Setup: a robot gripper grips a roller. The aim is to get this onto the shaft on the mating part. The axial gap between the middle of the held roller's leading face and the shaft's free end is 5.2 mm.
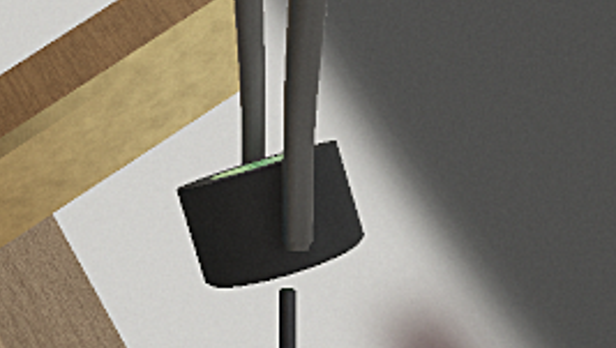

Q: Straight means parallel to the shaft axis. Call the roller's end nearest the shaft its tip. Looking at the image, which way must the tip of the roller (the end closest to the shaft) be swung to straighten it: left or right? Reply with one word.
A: left
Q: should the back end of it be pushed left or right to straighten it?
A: right
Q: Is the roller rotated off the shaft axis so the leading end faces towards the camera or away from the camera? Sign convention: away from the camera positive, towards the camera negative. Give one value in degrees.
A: +0.9
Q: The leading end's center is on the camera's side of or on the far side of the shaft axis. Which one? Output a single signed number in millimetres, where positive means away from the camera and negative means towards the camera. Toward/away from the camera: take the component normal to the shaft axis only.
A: +4
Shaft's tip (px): x=287, y=289
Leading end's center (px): x=285, y=260
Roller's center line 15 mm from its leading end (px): x=263, y=188
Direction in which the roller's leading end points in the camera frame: [0.29, 0.96, 0.05]
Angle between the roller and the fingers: 17.4°
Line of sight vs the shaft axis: 78.1°
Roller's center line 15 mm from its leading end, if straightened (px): x=284, y=185
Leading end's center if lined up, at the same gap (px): x=287, y=263
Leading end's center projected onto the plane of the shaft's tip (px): x=285, y=286
